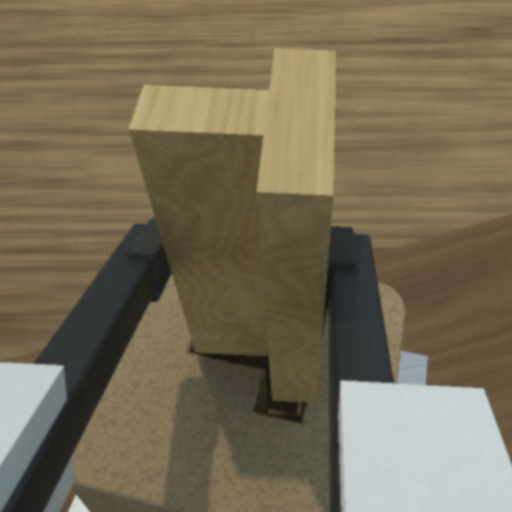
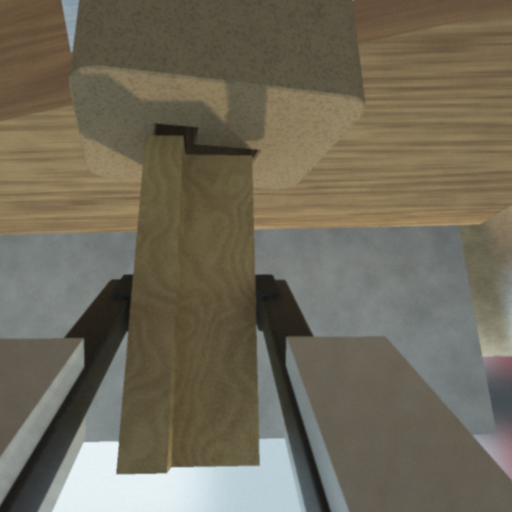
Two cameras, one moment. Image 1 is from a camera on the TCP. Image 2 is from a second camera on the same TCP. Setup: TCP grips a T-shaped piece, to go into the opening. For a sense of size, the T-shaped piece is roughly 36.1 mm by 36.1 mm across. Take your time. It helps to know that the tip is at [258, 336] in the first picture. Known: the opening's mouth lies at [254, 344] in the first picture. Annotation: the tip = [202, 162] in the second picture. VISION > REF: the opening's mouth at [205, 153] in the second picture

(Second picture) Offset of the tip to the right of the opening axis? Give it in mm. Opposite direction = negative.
-1.1
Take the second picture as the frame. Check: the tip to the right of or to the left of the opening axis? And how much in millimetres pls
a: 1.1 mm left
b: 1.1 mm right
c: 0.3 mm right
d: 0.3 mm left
a
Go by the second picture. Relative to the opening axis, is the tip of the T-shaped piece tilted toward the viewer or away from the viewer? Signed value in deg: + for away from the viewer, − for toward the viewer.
4.7
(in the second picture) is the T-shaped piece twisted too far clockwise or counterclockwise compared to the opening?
counterclockwise
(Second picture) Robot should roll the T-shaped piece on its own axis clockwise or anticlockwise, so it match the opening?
clockwise
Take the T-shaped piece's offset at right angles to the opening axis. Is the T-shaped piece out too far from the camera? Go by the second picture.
Yes
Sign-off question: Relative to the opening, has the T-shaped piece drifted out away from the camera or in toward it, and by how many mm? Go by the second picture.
Out away from the camera, 1.1 mm
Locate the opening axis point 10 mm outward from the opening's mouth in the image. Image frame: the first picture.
[252, 327]
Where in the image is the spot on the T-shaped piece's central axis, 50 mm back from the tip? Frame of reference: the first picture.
[249, 247]
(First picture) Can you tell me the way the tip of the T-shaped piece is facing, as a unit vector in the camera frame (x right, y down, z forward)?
[-0.01, 0.68, 0.73]
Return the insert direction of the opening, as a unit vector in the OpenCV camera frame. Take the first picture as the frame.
[0.00, 0.74, 0.67]
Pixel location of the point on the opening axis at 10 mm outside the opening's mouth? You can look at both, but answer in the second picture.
[204, 179]
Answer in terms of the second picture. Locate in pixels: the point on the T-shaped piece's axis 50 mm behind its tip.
[198, 299]
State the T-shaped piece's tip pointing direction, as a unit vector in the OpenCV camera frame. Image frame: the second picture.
[-0.01, -0.91, 0.42]
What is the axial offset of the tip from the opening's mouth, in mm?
3.1 mm
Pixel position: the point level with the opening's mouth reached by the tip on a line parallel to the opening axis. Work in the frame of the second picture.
[202, 155]
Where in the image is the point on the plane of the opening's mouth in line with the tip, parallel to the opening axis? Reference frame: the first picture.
[258, 341]
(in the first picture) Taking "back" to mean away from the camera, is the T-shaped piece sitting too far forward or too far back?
too far back
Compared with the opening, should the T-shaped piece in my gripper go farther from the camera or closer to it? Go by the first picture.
It should go closer to the camera.
